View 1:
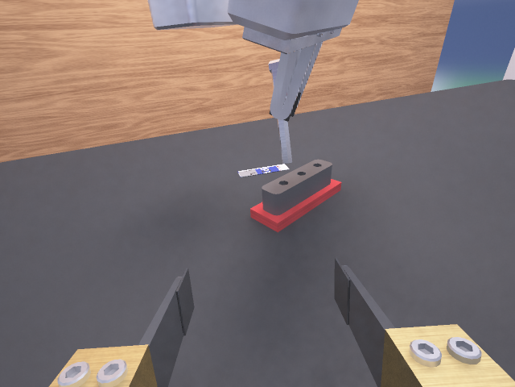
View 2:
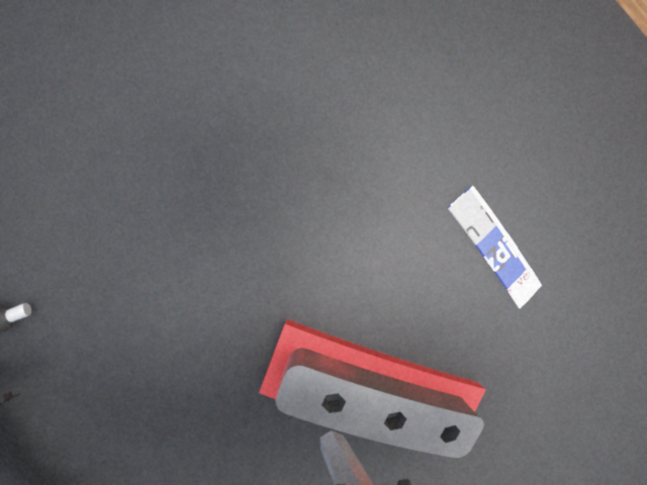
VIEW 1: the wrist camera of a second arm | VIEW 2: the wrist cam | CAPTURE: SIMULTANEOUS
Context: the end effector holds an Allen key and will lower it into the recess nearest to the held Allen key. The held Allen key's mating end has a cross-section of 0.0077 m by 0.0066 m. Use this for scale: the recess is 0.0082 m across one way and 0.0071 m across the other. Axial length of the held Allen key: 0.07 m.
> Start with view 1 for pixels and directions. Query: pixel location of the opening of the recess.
(283, 182)

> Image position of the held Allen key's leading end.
(287, 162)

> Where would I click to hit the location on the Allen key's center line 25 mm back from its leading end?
(283, 128)

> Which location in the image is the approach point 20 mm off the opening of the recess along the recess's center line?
(283, 159)

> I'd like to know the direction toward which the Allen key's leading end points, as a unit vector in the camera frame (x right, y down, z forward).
[0.15, 0.94, 0.32]

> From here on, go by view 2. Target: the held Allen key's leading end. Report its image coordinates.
(331, 441)

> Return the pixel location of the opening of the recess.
(333, 403)

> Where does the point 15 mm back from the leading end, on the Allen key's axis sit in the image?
(342, 463)

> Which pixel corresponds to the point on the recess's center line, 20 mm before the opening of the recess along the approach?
(336, 435)

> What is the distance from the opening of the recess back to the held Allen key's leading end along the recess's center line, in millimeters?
18.0

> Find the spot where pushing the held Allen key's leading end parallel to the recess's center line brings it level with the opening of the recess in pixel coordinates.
(329, 412)

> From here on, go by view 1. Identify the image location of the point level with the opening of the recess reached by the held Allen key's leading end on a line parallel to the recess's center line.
(287, 184)

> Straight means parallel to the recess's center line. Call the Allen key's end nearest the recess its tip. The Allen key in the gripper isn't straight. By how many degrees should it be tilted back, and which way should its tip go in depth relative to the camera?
11°, tip away from the camera

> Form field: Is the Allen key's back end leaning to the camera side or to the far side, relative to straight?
The back end leans 11° to the far side.

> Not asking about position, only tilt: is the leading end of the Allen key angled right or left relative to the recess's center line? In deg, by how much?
7 deg right

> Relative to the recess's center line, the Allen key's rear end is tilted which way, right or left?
left

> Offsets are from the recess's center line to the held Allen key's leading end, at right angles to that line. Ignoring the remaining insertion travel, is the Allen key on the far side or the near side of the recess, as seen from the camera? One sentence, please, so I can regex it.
It is on the near side.

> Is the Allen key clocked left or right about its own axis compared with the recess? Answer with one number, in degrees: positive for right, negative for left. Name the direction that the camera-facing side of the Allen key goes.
+23
